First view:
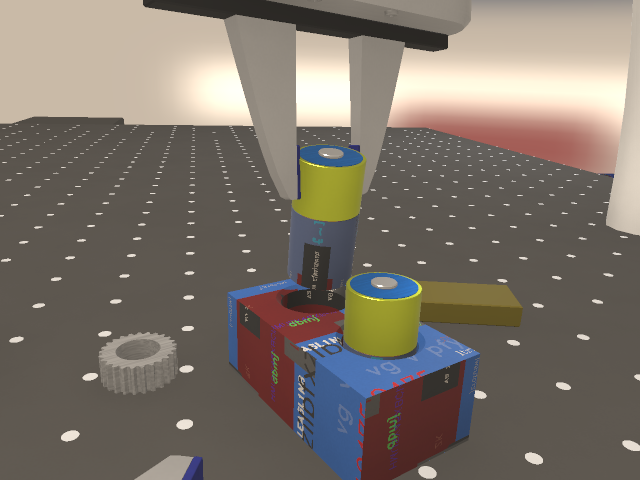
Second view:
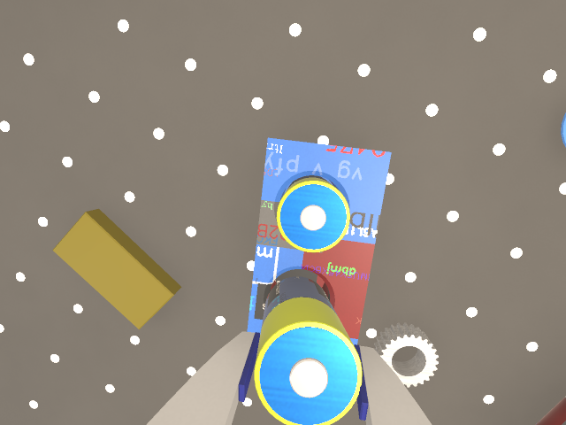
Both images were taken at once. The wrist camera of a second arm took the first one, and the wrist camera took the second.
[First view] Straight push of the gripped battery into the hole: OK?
No. Swing the gripped battery's tail end 3° left and 10° to the far side, pivoting on its tip. Shift the gripped battery 1.7 mm left and 1.0 mm to the far side. Then guide it straight in.
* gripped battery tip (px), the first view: [319, 273]
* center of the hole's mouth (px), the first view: [314, 297]
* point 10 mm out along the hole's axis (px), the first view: [315, 274]
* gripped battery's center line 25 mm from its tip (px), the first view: [324, 217]
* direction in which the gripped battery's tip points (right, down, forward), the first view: [-0.08, 0.88, 0.47]
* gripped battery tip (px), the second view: [297, 308]
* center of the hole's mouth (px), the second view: [299, 300]
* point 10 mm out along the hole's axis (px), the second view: [298, 311]
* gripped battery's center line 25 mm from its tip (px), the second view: [301, 333]
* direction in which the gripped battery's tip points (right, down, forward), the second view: [-0.01, 0.00, 1.00]
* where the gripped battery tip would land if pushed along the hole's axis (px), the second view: [297, 296]
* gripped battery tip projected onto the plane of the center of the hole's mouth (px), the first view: [318, 298]
